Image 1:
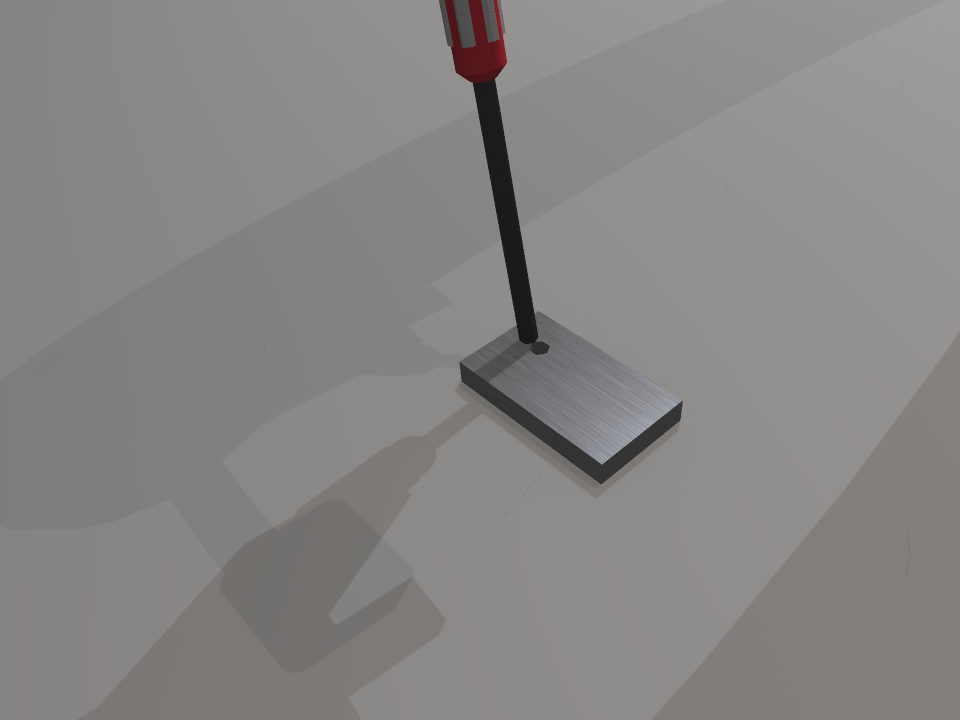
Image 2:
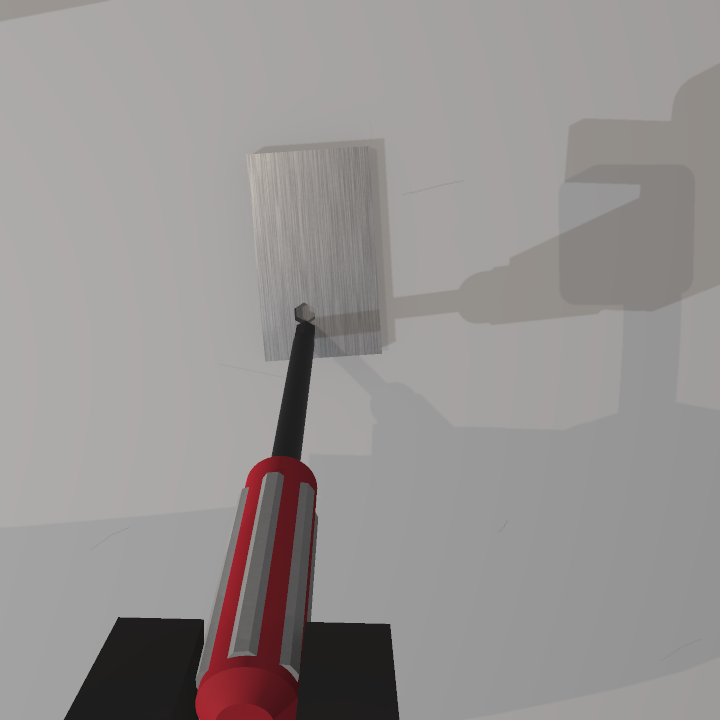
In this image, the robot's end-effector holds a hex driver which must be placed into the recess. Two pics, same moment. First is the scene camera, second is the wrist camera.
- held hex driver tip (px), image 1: (529, 339)
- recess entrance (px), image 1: (539, 348)
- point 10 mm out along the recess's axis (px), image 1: (538, 323)
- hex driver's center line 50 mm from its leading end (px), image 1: (502, 189)
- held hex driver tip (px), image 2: (305, 329)
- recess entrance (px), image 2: (304, 314)
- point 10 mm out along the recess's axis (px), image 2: (302, 319)
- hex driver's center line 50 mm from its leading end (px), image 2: (293, 407)
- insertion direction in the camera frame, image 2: [-0.01, -0.21, 0.98]
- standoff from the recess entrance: 0.6 mm
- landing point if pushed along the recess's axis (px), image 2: (305, 329)
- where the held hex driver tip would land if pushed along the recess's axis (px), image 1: (529, 341)
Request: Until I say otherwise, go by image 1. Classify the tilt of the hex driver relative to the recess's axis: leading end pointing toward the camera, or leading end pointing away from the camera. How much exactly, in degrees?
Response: toward, 8.8°
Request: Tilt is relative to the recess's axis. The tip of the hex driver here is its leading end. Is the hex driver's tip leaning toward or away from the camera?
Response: It's leaning toward the camera.
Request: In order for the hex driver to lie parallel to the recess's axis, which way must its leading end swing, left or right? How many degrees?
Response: left, 6.6°
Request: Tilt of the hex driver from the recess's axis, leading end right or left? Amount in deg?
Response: right, 6.6°
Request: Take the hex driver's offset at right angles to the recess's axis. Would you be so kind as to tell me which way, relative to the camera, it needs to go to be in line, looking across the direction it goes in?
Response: Toward the camera
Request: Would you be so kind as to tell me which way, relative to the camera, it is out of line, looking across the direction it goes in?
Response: Away from the camera
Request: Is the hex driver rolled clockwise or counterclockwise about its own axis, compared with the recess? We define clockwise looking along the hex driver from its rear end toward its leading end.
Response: clockwise
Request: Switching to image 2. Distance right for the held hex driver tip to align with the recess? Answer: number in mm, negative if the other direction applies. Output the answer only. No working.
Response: -0.3
